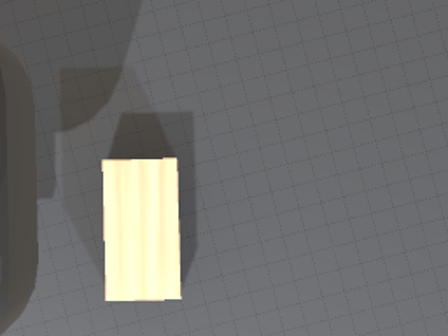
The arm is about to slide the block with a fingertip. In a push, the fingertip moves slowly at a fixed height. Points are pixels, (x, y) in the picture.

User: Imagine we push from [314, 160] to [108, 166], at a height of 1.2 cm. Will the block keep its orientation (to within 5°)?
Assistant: No
